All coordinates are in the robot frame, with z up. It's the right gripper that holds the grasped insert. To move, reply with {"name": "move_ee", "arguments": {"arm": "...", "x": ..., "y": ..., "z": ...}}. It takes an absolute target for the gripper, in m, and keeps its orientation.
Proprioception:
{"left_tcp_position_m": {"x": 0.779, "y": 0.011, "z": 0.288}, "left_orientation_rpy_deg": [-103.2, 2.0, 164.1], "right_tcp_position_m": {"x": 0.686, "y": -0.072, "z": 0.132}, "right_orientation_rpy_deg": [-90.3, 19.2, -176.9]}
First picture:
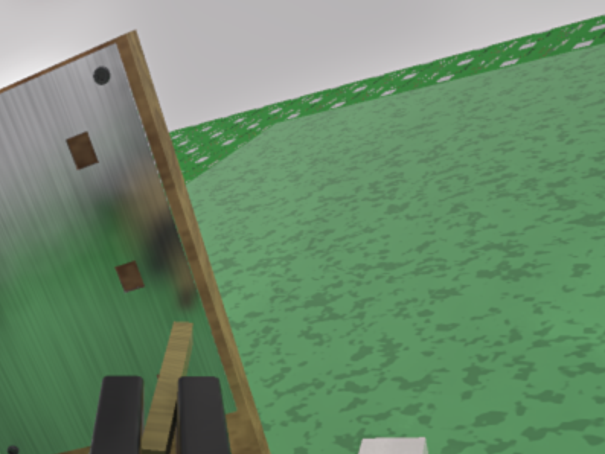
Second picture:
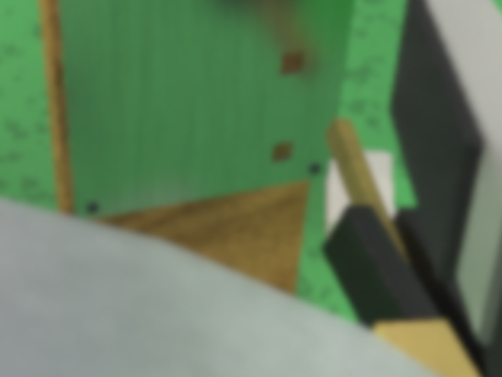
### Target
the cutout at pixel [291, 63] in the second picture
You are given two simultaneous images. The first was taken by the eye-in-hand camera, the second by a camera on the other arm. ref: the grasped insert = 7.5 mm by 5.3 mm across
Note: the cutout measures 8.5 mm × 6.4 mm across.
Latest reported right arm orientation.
[-90.3, 19.2, -176.9]
